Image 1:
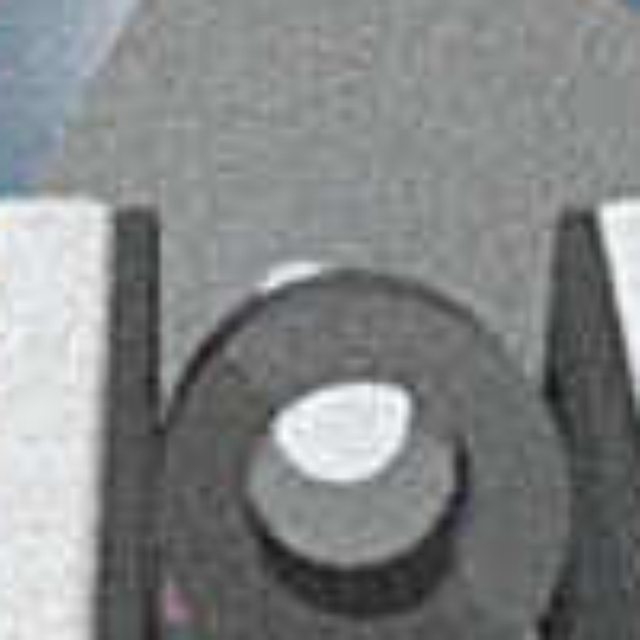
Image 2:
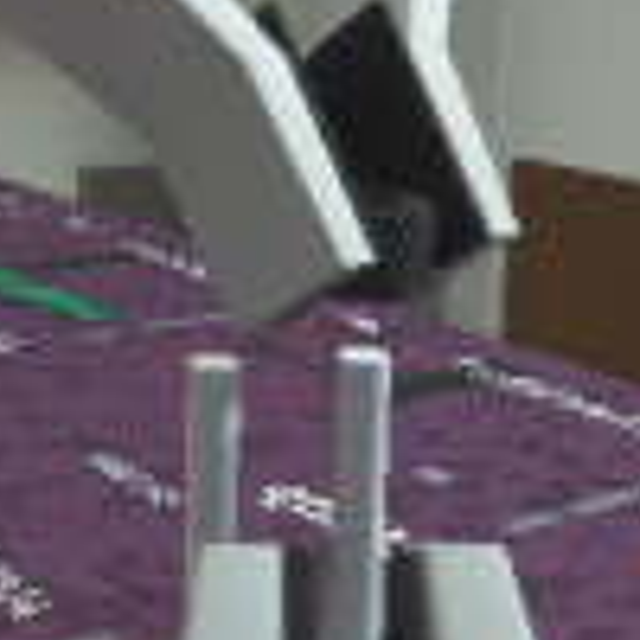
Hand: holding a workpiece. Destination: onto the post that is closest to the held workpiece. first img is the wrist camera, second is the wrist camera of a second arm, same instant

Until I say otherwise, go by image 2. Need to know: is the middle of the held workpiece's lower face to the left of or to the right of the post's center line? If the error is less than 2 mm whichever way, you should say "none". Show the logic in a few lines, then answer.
Leading end at [362, 285], post at [364, 355]
Gap along the axis ≈ 8.2 mm
Pushed straight on, it lands at [360, 353]
Its miss has a component of 4.3 px to the left
Scale that way ≈ 8.54 px/mm
Offset = 4.3 / 8.54 = 0.5 mm
=> none
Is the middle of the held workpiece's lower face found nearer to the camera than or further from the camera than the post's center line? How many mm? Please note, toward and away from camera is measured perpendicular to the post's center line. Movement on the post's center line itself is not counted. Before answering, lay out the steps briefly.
Leading end at [362, 285], post at [364, 355]
Gap along the axis ≈ 8.2 mm
Pushed straight on, it lands at [360, 353]
Its miss has a component of 1.2 px further from the camera
Scale that way ≈ 2.32 px/mm
Offset = 1.2 / 2.32 = 0.5 mm
=> 0.5 mm further
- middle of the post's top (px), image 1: [340, 412]
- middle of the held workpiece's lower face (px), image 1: [349, 458]
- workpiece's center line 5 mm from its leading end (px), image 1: [356, 479]
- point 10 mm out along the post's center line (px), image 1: [352, 448]
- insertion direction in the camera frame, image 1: [0.00, 0.07, 1.00]
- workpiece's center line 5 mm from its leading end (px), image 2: [364, 243]
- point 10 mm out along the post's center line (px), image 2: [367, 271]
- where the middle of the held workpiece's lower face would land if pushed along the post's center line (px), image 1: [339, 427]
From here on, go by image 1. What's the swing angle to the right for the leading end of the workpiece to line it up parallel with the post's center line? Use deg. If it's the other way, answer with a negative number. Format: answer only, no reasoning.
0
